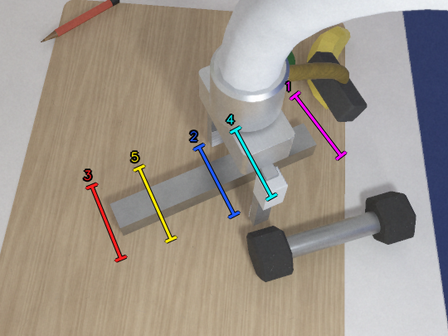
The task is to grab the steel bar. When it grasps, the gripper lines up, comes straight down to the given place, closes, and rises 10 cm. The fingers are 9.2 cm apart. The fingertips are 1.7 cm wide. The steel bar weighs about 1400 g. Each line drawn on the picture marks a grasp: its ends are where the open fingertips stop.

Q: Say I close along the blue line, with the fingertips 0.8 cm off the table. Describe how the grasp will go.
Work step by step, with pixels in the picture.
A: Open fingertips: (199, 147) and (234, 214)
Way in: clear.
The fingers overlap it by 1.6 cm from their tips.
Width at the pads: 3.0 cm
Once gripped, the pads press on it head-on.
Weight: about 1400 g
Center of mass: (215, 178), 0.1 cm horizontally from the middle of where it's gripped
The pads can hold that.
Answer: It's held firmly, and lifts cleanly.
